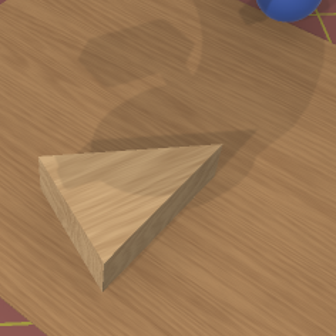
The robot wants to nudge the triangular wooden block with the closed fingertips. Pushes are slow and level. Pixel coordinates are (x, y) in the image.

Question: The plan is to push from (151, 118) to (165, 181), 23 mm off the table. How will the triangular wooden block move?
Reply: It slides, and turns clockwise by about 30° (seen from above).
